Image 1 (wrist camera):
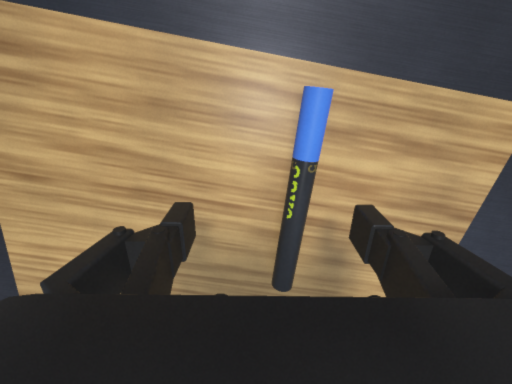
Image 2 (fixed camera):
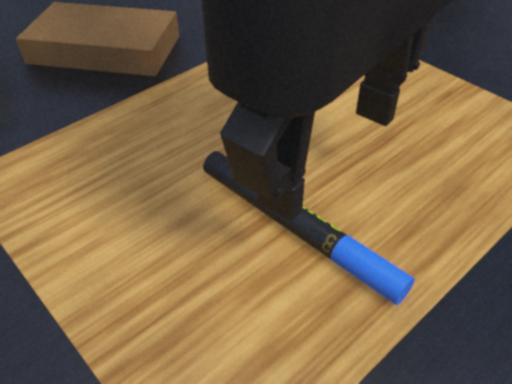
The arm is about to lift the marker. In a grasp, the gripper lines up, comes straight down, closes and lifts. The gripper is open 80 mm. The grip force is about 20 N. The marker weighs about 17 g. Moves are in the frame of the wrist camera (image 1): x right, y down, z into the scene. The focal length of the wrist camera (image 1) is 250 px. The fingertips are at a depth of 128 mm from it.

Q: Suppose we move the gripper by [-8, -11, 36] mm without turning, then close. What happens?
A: It's held firmly, and lifts cleanly.
